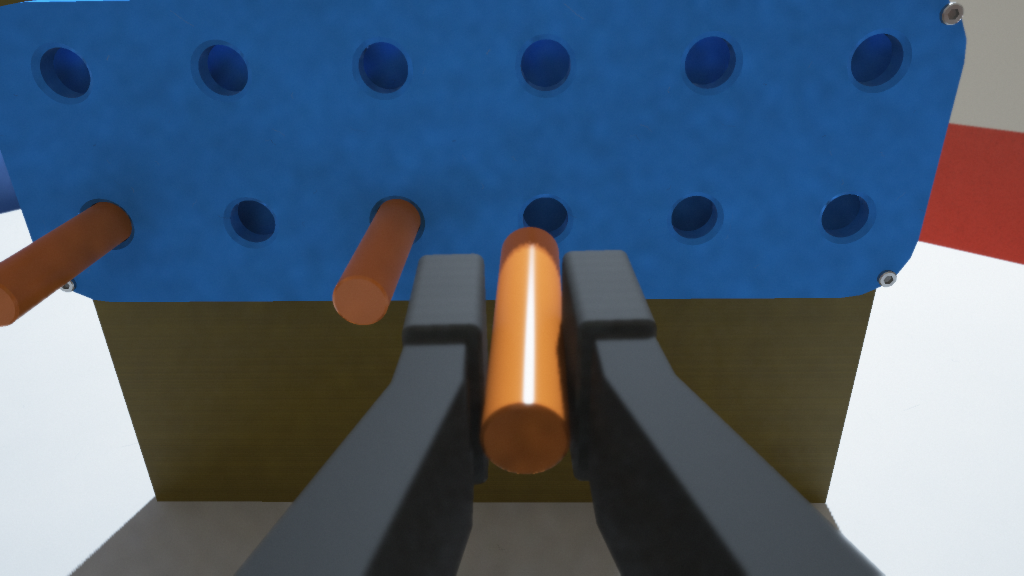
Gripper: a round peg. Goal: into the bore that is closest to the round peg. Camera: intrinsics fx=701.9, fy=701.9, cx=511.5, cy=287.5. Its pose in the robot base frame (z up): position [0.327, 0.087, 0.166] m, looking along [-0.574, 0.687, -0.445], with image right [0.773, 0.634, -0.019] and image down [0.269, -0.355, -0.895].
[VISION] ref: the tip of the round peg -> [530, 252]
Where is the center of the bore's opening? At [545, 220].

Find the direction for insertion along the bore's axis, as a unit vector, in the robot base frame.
[-0.62, 0.79, 0.00]

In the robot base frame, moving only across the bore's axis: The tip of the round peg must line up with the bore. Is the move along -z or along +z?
-z

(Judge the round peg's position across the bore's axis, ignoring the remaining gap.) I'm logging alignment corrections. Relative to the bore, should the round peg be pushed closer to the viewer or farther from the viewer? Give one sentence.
It should be pushed farther from the viewer.

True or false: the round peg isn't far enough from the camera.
True

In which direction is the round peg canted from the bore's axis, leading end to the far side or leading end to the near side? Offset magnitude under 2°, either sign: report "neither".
neither

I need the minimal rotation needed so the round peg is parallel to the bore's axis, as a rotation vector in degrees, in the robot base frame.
[0, 0, 1]
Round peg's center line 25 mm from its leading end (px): [528, 320]
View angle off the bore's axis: 21.0°
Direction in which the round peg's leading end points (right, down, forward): [0.03, -0.46, 0.89]
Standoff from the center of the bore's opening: 39.0 mm
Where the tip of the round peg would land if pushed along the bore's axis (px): [530, 185]
